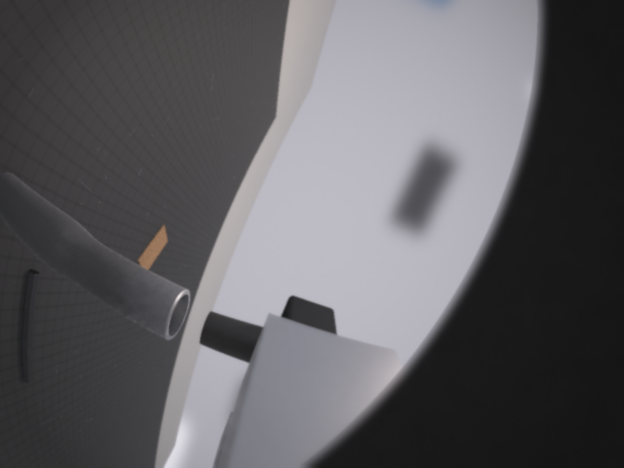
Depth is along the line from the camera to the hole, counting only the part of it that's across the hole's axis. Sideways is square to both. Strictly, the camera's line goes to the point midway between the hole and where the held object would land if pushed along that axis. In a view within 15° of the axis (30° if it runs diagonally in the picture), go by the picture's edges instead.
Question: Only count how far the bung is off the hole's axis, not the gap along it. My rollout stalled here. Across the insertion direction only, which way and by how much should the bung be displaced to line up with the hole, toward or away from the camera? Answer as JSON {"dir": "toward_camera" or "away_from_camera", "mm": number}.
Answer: {"dir": "toward_camera", "mm": 5.6}
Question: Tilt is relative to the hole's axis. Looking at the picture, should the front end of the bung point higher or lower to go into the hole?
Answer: higher
